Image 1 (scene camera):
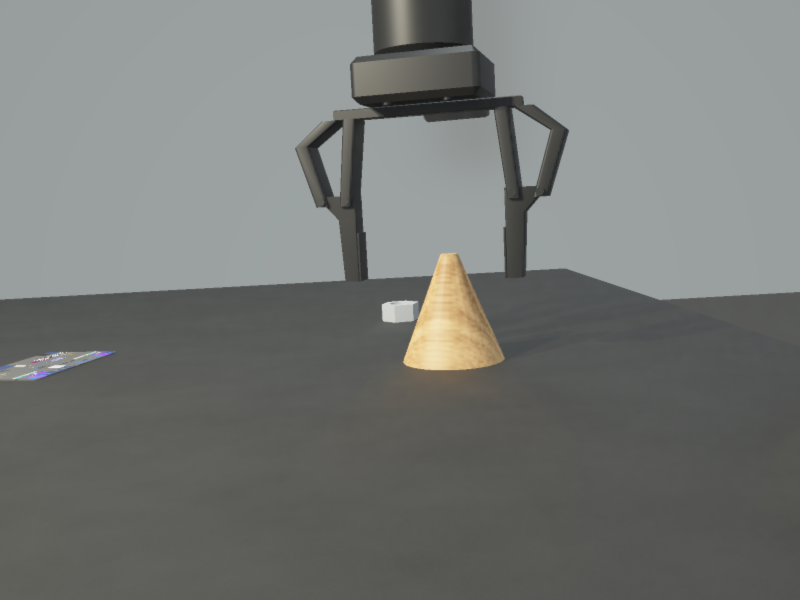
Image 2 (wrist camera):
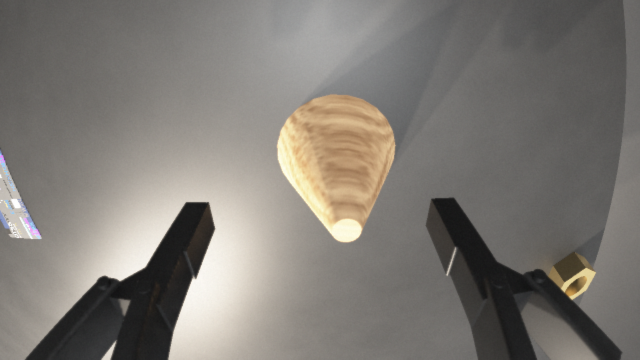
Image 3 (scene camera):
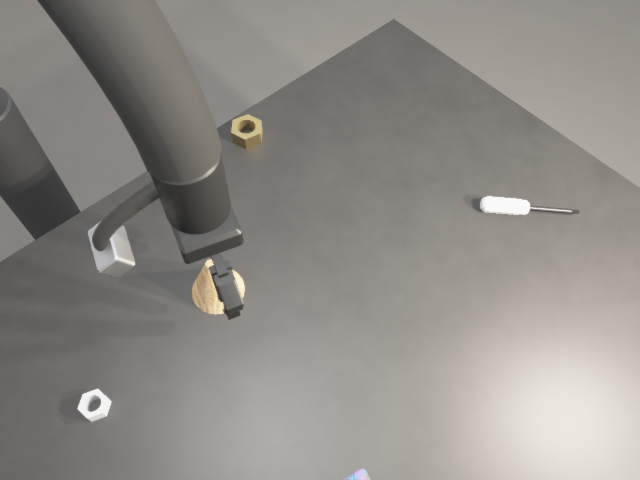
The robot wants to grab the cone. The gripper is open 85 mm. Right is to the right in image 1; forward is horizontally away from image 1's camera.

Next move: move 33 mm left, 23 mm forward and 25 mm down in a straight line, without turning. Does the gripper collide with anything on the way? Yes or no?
Yes
